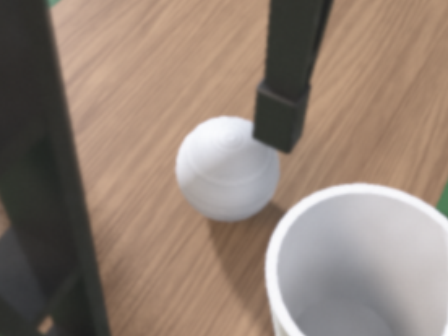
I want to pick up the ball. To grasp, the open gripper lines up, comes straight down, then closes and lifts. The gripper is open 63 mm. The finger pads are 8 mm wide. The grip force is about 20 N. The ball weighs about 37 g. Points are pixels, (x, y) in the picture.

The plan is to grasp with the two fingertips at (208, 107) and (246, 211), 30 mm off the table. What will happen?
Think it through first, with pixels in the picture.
Way in: clear.
The fingers overlap it by 19 mm from their tips.
Width at the pads: 46 mm
Once gripped, the pads press on it about 10° from head-on.
Weight: about 37 g
Center of mass: (228, 168), 1 mm horizontally from the middle of where it's gripped
The pads can hold that.
Answer: It's held firmly, and lifts cleanly.
